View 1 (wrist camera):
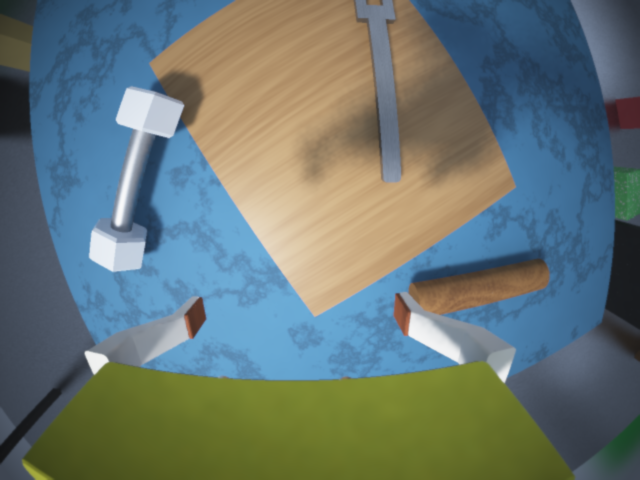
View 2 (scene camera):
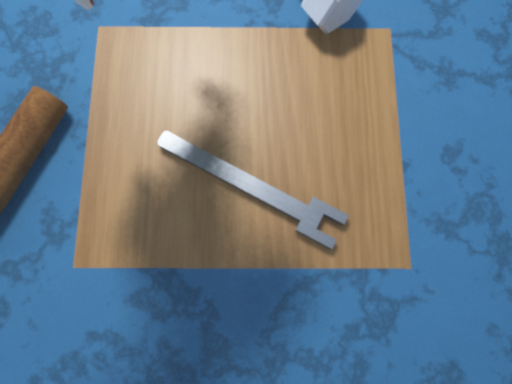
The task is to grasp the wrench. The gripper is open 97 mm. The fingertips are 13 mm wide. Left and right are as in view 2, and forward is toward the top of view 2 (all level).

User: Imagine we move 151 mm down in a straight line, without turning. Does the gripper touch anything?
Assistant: Yes
